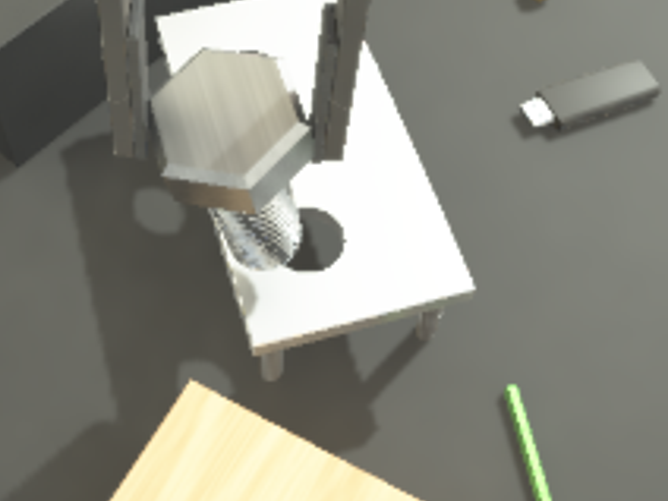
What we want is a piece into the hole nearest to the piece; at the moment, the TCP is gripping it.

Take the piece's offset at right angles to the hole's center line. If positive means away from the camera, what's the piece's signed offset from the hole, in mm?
-5.1 mm
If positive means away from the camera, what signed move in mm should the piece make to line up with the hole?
+5.1 mm
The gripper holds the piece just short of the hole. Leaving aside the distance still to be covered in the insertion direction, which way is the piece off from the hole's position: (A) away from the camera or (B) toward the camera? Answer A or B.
B
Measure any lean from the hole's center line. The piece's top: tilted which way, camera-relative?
Toward the camera.
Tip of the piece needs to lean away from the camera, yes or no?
No
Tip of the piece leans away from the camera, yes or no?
Yes
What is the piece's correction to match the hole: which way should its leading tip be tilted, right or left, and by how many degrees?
Left, 7 degrees
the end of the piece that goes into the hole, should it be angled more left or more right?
left
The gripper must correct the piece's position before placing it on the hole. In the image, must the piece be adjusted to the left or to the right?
To the right
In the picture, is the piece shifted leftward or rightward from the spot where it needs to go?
It's shifted leftward.
